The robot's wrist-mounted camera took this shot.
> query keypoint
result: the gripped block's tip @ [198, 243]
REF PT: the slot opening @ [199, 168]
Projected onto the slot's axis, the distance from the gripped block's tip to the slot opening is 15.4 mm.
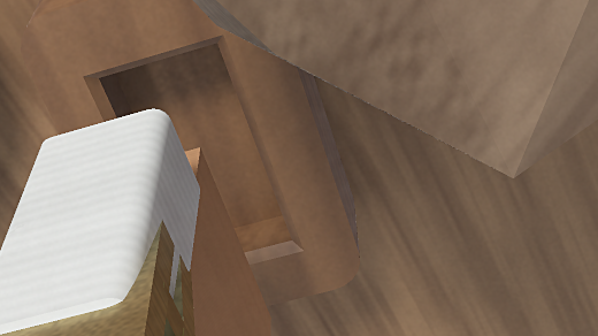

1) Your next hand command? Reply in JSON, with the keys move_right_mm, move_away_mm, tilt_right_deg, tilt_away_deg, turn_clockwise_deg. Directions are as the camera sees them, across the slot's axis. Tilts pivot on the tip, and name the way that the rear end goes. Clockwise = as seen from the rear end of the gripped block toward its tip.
{"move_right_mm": -0.9, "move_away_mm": 0.8, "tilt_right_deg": 0, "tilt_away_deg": 0, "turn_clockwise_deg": 0}
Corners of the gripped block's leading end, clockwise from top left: [128, 170], [196, 152], [262, 309], [200, 324]
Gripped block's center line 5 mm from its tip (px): [194, 273]
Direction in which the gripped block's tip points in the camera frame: [0.00, -0.59, 0.81]
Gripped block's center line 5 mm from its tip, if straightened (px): [194, 273]
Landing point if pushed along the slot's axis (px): [208, 163]
